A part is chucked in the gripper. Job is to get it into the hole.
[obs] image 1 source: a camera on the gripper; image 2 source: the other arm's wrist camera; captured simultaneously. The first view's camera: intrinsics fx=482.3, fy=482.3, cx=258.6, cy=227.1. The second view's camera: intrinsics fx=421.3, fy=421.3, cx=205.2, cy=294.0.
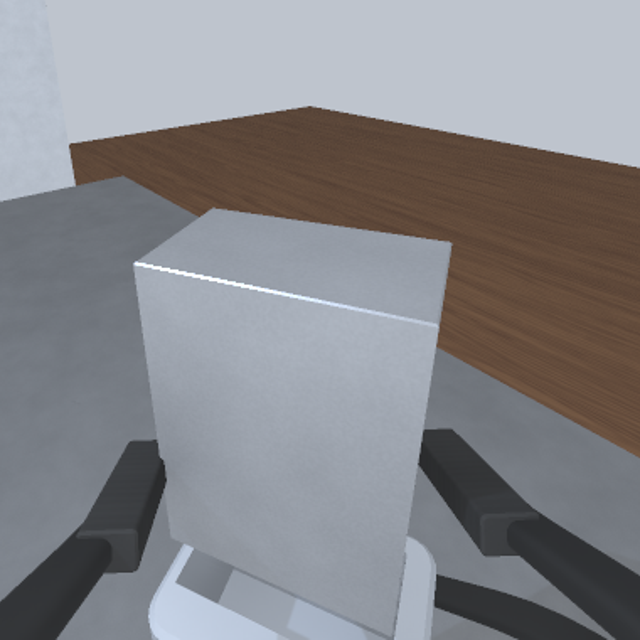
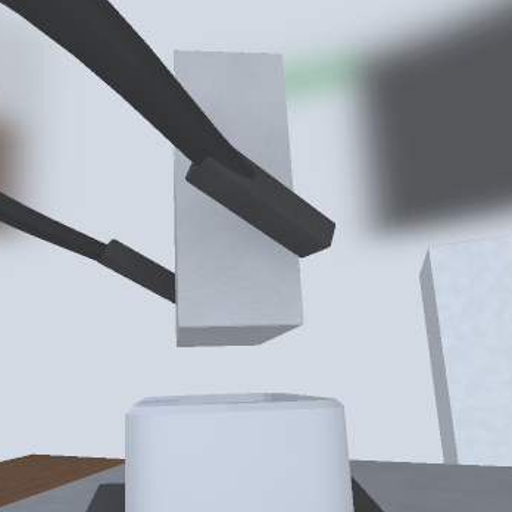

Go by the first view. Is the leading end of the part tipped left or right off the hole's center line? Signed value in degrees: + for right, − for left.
1
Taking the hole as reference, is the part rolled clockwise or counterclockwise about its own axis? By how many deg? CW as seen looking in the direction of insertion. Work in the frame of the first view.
0 degrees
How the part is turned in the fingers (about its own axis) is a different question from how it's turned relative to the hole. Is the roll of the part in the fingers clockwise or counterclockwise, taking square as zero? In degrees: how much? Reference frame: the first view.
clockwise, 25 degrees
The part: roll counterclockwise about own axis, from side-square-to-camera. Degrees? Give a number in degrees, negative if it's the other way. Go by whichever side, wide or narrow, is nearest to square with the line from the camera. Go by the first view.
-19
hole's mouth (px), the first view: [293, 567]
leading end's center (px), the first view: [293, 524]
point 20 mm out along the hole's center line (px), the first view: [295, 520]
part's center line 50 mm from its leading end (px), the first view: [295, 377]
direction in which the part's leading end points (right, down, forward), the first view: [0.02, 0.92, 0.40]
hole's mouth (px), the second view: [230, 397]
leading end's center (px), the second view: [227, 338]
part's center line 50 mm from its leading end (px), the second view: [221, 194]
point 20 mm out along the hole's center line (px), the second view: [228, 333]
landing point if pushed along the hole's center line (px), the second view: [230, 397]
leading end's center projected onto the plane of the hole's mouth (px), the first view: [292, 567]
